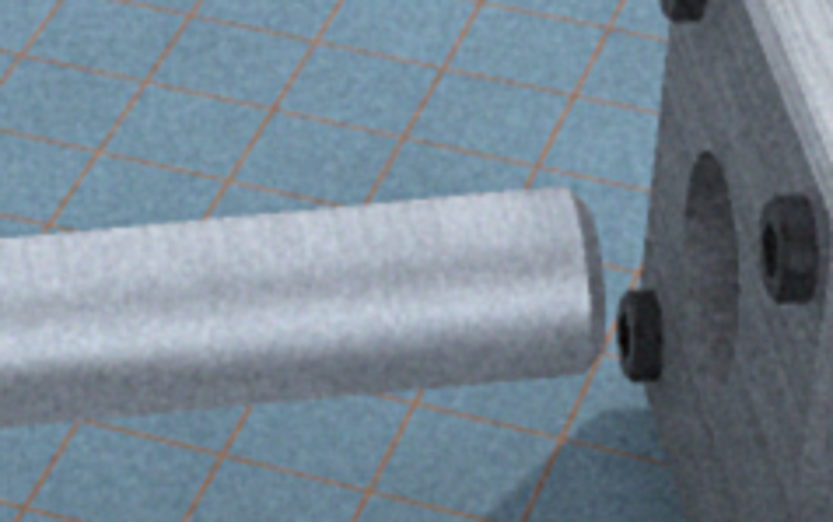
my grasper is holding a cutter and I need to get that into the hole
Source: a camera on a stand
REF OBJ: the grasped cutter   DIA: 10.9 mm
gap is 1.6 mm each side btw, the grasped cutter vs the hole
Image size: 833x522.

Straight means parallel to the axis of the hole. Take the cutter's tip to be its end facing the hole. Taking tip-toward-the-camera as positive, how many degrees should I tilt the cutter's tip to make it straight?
-3 degrees

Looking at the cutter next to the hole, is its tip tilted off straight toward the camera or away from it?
Its tip is tilted off toward the camera.

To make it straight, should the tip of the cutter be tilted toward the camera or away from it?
The tip should be tilted 3° away from the camera.

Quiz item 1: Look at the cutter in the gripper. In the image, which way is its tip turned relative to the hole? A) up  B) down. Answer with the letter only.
A

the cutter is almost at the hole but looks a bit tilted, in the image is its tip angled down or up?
its tip is angled up.

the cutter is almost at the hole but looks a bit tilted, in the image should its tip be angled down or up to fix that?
its tip should be angled down.

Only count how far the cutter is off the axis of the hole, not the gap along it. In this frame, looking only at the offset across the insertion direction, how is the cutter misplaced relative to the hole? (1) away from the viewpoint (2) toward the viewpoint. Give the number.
2

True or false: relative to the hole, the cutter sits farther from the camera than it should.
False

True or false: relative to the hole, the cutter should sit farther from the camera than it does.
True
